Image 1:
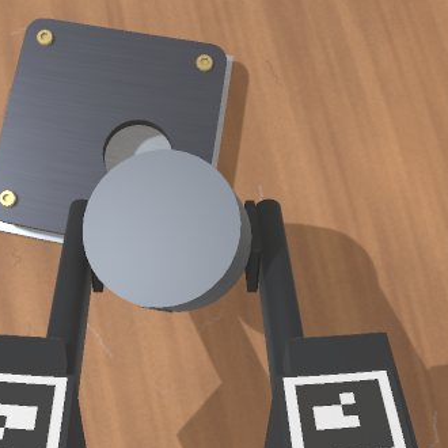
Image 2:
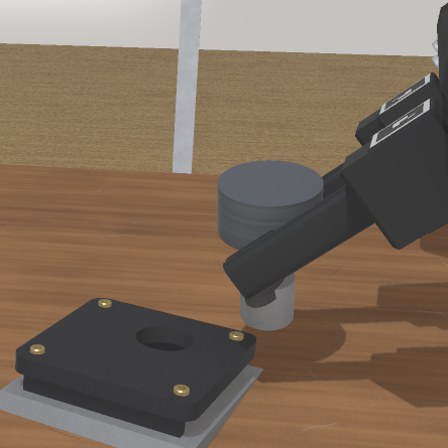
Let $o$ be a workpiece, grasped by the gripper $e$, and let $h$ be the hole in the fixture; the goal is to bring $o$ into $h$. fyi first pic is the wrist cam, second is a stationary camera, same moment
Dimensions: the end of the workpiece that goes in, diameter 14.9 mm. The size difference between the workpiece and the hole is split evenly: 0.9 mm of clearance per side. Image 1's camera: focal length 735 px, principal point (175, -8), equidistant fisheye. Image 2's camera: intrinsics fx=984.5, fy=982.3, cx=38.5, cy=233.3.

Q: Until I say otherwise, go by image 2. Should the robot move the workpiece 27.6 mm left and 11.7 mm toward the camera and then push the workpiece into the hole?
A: Not yet. Tilt the workpiece's rear end 5° right and 12° away from the camera, pivoting on its tip. Then make that move, and push it straight in.
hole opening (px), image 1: (137, 153)
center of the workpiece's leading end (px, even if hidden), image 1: (206, 258)
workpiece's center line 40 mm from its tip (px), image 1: (163, 229)
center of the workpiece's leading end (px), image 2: (266, 316)
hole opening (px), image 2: (165, 338)
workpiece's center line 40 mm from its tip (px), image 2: (269, 192)
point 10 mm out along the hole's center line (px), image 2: (167, 305)
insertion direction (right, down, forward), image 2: [-0.04, 0.95, 0.31]
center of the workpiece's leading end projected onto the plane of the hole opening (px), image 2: (264, 333)
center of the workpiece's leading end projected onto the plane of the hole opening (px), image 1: (205, 259)
